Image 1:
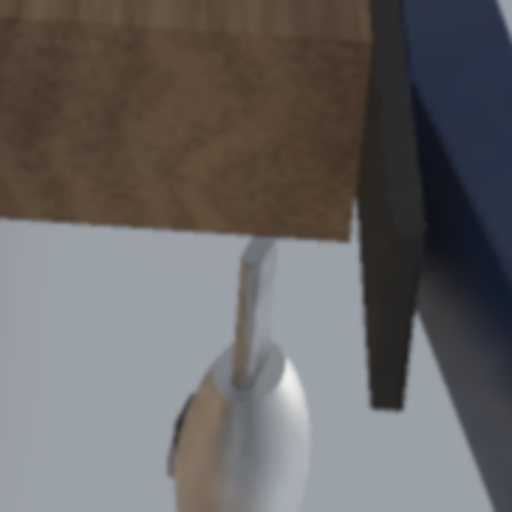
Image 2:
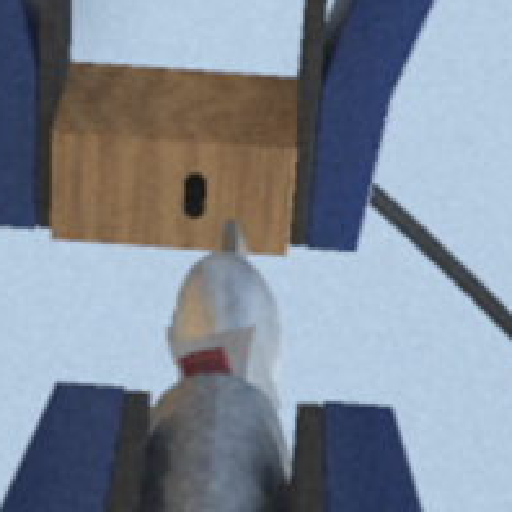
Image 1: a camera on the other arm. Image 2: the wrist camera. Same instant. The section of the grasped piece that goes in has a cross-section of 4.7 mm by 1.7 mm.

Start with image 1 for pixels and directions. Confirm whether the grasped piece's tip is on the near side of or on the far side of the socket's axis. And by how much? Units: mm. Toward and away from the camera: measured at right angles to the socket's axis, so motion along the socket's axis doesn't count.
0.9 mm to the far side

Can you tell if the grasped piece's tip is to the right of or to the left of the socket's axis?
right

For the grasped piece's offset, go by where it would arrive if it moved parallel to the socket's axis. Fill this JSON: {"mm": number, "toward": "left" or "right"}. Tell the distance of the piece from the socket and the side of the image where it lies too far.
{"mm": 4.3, "toward": "right"}

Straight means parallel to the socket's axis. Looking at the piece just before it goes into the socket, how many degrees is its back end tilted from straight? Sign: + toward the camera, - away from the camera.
+5.3°

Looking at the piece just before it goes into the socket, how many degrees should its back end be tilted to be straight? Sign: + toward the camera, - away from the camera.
-5.3°

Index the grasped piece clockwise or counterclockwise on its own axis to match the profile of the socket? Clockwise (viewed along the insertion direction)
clockwise

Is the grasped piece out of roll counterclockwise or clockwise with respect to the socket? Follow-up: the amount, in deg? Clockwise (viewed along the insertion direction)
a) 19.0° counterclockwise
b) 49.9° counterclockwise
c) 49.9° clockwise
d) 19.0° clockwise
a
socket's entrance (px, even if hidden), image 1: (203, 170)
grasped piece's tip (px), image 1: (260, 245)
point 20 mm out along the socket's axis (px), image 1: (186, 395)
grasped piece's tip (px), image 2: (235, 239)
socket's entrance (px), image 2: (194, 195)
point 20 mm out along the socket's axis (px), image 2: (182, 306)
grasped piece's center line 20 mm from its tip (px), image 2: (227, 340)
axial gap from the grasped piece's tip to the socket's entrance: 6.6 mm
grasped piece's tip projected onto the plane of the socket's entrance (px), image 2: (237, 204)
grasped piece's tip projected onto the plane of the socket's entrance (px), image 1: (266, 167)

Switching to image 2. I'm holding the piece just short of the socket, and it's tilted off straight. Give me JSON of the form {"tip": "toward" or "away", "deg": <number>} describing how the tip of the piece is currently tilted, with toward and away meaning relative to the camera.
{"tip": "away", "deg": 5.3}

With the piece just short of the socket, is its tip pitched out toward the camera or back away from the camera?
Back away from the camera
